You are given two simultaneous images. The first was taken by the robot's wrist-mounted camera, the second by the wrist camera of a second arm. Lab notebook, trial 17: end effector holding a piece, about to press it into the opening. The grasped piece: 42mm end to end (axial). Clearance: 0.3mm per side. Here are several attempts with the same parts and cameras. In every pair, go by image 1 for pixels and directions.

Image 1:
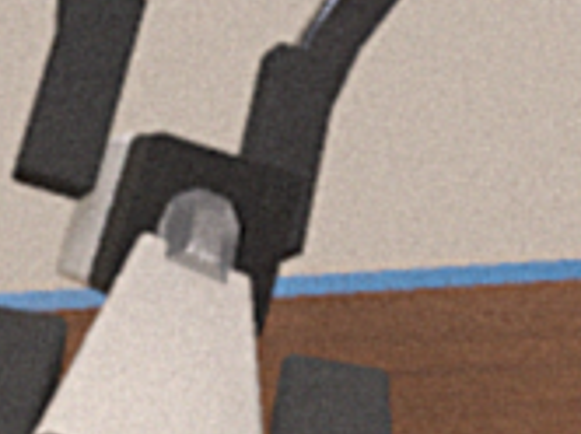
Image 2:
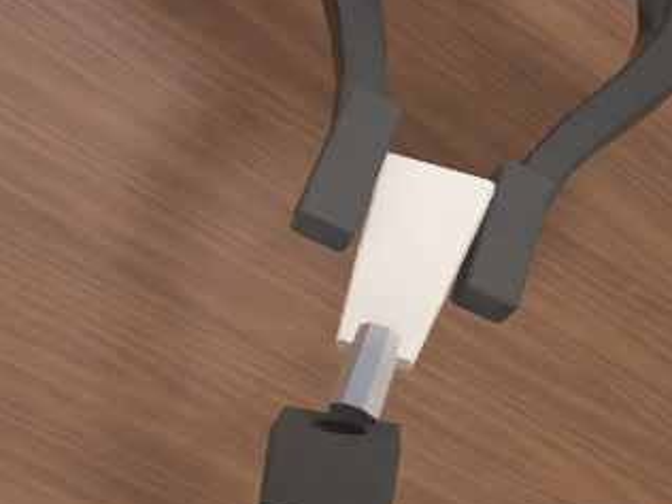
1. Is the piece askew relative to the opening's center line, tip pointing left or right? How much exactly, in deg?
Right, 18 degrees

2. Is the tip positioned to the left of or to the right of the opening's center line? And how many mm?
Left, 1.3 mm

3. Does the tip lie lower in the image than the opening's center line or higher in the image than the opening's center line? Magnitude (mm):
Higher, 1.3 mm

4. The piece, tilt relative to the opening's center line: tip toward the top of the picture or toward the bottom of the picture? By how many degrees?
Up, 27 degrees
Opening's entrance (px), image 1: (206, 234)
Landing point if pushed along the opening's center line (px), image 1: (194, 221)

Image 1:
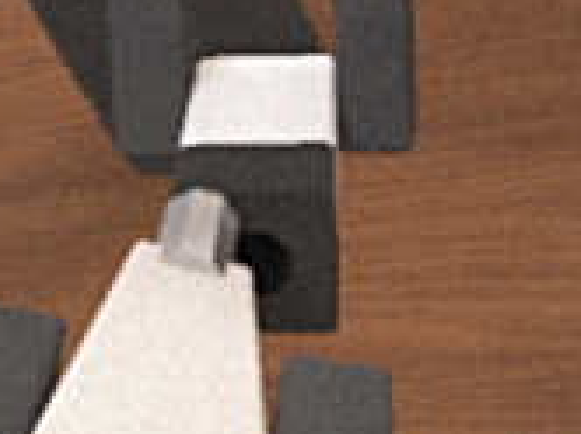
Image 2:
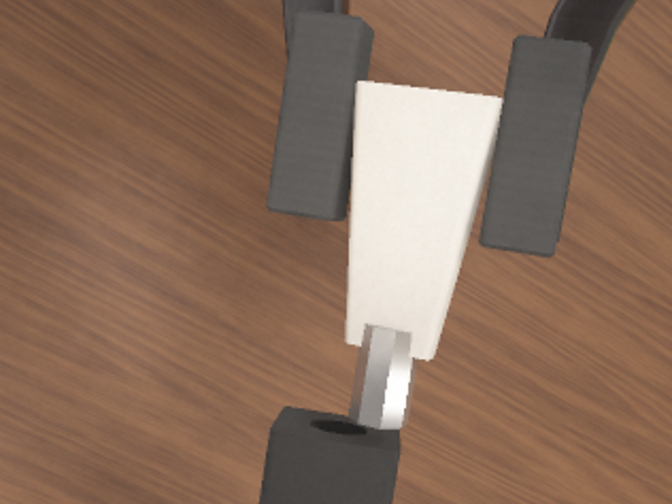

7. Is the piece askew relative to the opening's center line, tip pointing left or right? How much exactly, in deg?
Right, 1 degree

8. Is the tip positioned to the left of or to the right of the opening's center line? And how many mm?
Left, 6.1 mm

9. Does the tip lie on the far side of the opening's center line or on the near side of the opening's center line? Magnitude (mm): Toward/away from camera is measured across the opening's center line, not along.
Near side, 6.0 mm

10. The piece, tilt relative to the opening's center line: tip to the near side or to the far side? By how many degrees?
Far side, 3 degrees
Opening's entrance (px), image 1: (255, 264)
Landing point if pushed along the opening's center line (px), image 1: (203, 205)

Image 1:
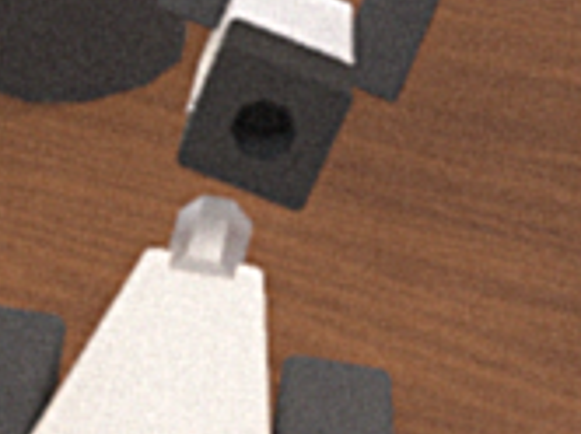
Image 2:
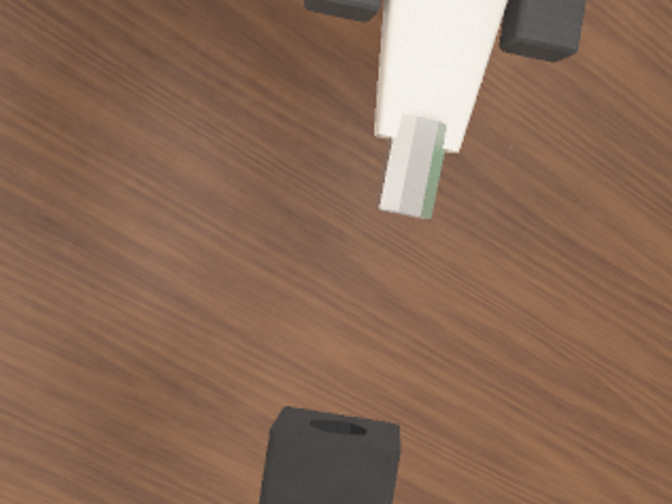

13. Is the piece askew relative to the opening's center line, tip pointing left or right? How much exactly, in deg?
Right, 2 degrees

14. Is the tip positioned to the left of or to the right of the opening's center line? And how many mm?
Left, 3.6 mm

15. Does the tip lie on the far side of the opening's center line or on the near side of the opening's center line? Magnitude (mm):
Near side, 2.4 mm

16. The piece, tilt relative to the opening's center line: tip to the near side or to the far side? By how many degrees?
Far side, 1 degree
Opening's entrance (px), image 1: (263, 130)
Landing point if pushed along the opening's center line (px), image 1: (237, 107)

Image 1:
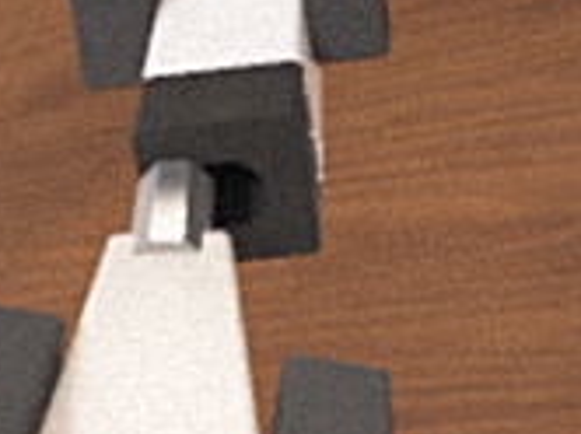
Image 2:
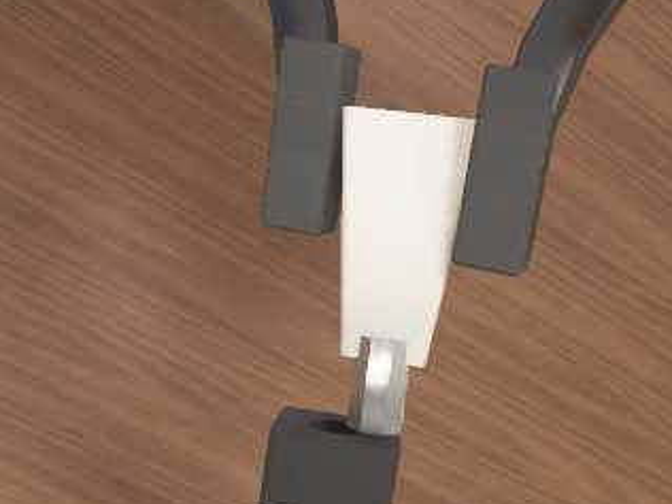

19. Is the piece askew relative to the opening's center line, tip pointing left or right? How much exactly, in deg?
Left, 2 degrees

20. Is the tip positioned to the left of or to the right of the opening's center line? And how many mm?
Left, 5.1 mm

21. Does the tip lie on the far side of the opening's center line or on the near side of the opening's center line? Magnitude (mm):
Near side, 0.4 mm

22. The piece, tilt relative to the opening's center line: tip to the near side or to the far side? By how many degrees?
0 degrees
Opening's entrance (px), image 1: (227, 194)
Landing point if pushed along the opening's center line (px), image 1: (177, 184)

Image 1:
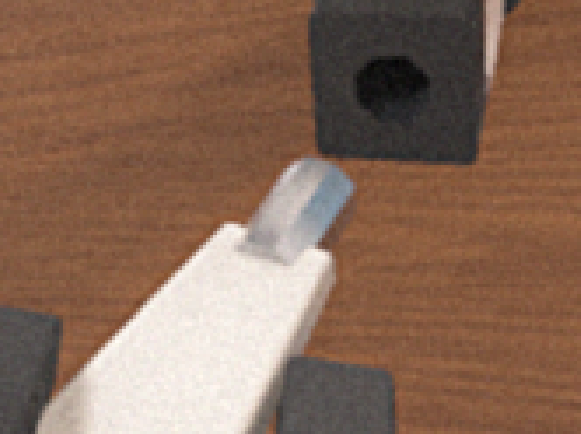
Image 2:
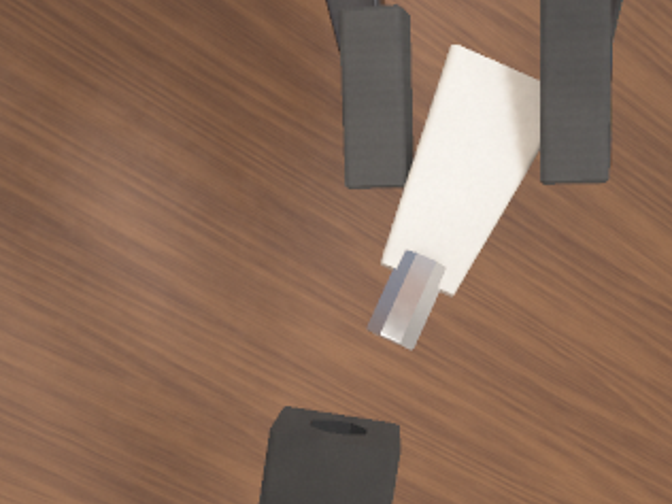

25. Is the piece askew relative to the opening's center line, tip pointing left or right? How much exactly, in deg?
Right, 12 degrees

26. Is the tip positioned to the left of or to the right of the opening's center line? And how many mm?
Left, 3.5 mm

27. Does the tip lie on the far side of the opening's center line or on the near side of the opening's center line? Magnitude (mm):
Far side, 5.4 mm

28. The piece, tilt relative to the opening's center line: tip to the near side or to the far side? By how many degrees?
Near side, 13 degrees
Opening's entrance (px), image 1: (393, 89)
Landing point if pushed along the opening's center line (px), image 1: (346, 121)

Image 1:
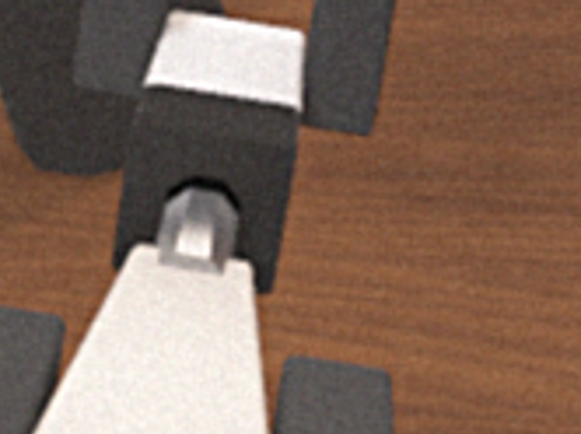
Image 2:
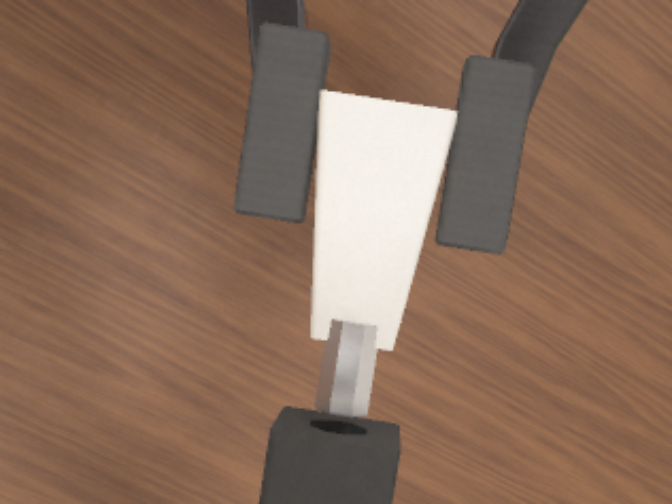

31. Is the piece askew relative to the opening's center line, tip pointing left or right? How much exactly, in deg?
0 degrees

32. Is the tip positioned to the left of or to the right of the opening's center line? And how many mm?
0.0 mm

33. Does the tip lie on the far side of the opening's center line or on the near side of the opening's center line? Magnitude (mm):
0.0 mm

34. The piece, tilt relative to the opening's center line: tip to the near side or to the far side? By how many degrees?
0 degrees
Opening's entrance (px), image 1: (202, 210)
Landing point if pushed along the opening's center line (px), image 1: (202, 210)
